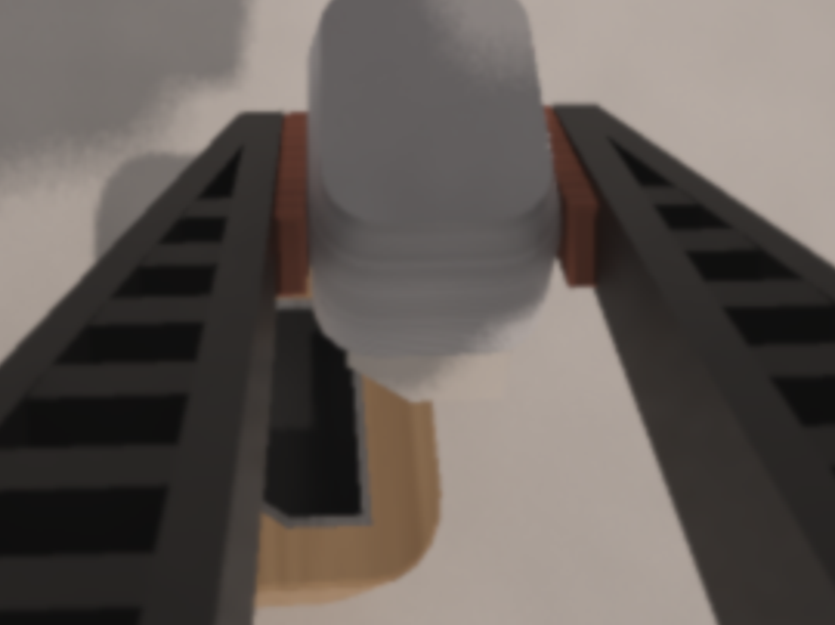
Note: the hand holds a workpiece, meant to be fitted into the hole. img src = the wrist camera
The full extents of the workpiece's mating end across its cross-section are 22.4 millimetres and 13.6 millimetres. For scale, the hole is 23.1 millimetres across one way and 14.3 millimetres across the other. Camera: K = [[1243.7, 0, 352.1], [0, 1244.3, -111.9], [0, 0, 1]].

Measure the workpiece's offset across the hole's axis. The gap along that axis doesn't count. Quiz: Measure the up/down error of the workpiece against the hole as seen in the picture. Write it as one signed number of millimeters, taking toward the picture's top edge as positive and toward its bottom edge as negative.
+3.4 mm

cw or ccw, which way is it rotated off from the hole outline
cw

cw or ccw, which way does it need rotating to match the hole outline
ccw

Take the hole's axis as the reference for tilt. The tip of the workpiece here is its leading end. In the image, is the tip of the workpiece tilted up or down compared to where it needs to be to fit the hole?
down

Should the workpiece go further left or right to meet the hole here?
left

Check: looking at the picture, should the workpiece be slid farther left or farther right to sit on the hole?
Farther left

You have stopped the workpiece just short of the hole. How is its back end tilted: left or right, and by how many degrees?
Left, 15.9°
